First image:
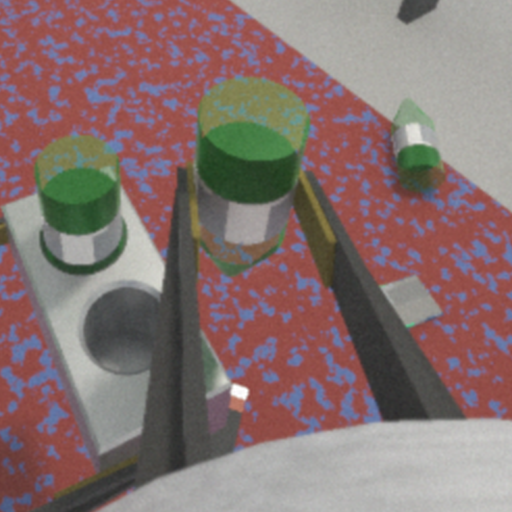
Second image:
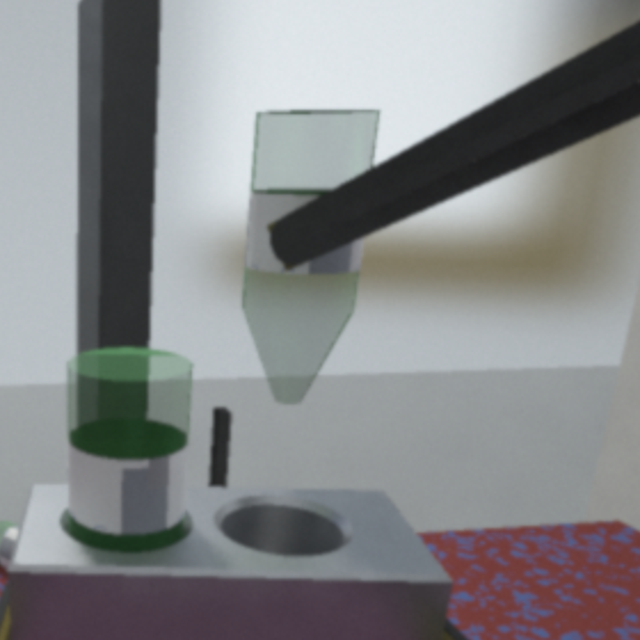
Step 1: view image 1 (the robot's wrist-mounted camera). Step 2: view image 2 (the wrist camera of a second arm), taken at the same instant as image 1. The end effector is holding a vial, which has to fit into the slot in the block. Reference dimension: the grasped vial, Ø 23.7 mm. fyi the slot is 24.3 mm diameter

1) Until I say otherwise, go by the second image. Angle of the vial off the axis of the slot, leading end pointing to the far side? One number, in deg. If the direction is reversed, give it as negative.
0

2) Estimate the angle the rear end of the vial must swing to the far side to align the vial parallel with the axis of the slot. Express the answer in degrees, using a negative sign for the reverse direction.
0

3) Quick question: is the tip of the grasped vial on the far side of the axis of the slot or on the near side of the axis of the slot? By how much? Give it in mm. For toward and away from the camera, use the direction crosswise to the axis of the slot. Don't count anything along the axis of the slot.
29 mm to the far side

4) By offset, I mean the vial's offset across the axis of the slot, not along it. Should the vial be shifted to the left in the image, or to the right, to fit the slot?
It should be shifted to the right.

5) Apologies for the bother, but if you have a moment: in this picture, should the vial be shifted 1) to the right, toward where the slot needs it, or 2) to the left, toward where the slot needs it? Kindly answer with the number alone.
1
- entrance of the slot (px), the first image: (126, 325)
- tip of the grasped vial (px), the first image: (230, 267)
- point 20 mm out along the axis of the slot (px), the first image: (125, 288)
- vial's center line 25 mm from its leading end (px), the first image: (238, 212)
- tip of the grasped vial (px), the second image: (287, 400)
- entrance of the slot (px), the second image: (282, 523)
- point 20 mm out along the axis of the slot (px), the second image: (291, 430)
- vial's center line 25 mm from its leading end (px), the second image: (298, 290)
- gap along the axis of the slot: 17 mm
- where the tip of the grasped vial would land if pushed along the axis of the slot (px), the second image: (280, 469)
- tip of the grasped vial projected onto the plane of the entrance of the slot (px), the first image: (225, 298)
